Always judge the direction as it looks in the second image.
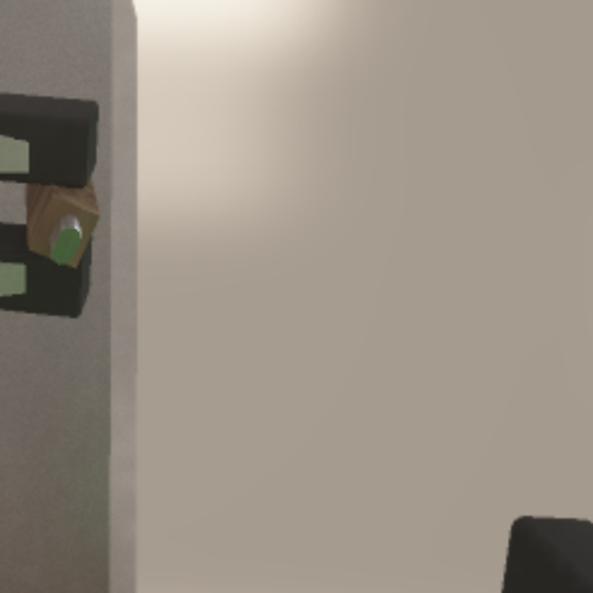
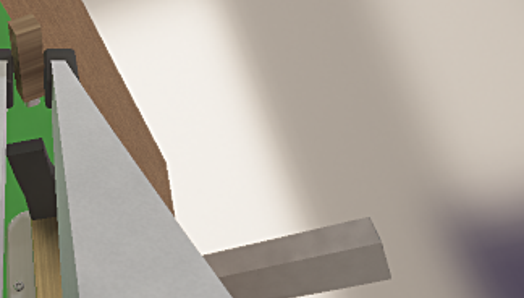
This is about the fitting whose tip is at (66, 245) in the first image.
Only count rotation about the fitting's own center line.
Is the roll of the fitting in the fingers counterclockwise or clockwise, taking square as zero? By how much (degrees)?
22° counterclockwise

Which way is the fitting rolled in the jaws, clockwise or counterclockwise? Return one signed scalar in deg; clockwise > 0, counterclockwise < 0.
-22
